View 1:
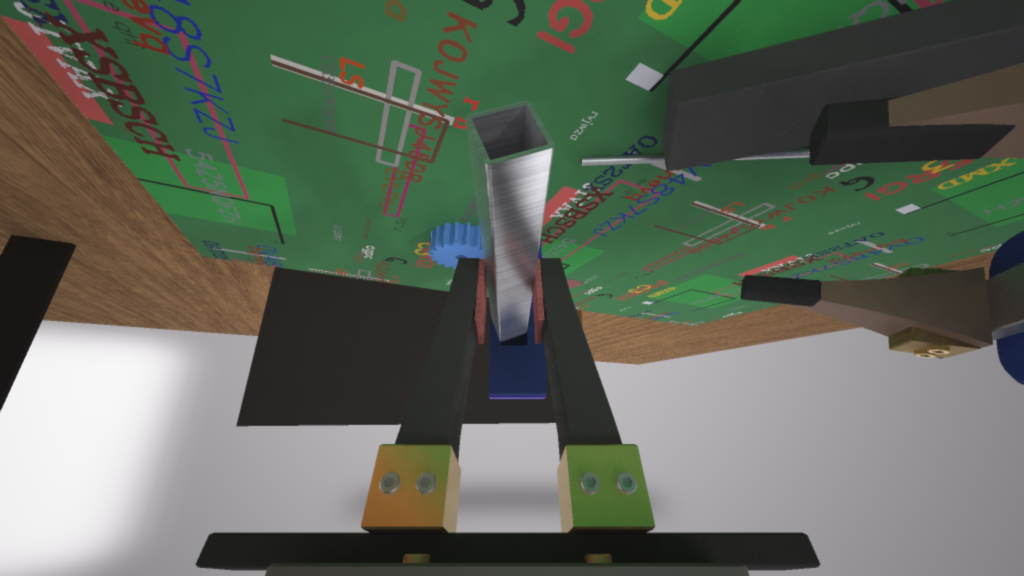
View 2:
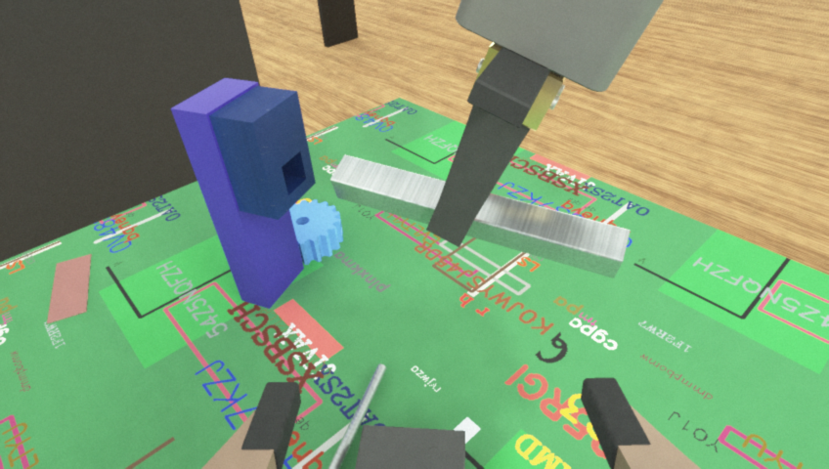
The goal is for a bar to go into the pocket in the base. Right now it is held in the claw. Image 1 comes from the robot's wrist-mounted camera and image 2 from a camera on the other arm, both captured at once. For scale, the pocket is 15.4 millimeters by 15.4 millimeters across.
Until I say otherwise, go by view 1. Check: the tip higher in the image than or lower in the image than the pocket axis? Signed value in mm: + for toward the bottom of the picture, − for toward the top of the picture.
1
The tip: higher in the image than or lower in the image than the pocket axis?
lower
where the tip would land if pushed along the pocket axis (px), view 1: [509, 333]
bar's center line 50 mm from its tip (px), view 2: [444, 205]
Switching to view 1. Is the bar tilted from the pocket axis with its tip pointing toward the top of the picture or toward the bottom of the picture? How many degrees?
down, 5.1°
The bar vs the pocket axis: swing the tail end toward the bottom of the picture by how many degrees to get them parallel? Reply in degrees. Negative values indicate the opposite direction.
5.1
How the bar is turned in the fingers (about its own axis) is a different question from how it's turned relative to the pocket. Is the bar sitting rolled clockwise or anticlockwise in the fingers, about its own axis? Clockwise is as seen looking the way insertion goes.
anticlockwise
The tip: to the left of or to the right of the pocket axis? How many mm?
left, 3 mm
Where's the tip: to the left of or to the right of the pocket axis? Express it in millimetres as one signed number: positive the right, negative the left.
-3
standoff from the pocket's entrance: 24 mm
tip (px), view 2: [341, 176]
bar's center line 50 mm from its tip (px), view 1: [509, 282]
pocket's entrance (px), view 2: [294, 173]
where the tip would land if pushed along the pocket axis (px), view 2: [297, 168]
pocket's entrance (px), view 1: [514, 332]
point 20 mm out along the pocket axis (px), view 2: [331, 180]
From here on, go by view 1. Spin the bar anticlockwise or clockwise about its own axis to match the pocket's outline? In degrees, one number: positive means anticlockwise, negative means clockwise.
-20.4
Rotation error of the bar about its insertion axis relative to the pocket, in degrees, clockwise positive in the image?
-20.4
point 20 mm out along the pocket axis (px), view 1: [514, 324]
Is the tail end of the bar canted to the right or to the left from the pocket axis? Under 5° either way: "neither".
neither
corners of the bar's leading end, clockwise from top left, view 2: [345, 153], [352, 174], [338, 199], [330, 179]
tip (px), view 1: [509, 324]
